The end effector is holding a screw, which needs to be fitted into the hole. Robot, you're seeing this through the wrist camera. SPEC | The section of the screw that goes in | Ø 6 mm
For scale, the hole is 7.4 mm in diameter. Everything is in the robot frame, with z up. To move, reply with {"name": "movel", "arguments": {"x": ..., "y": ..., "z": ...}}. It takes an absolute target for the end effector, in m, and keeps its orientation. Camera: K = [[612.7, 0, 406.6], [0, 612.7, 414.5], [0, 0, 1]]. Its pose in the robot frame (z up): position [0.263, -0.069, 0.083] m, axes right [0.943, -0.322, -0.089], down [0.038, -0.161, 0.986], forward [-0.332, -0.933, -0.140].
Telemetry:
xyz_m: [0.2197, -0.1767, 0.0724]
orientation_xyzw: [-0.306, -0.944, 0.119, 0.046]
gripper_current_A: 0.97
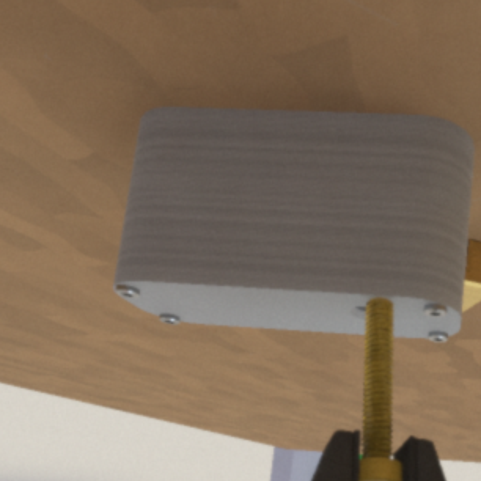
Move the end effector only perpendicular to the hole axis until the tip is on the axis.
{"name": "movel", "arguments": {"x": 0.2128, "y": -0.1879, "z": 0.0724}}

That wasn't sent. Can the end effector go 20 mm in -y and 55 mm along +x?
{"name": "movel", "arguments": {"x": 0.2747, "y": -0.1967, "z": 0.0724}}
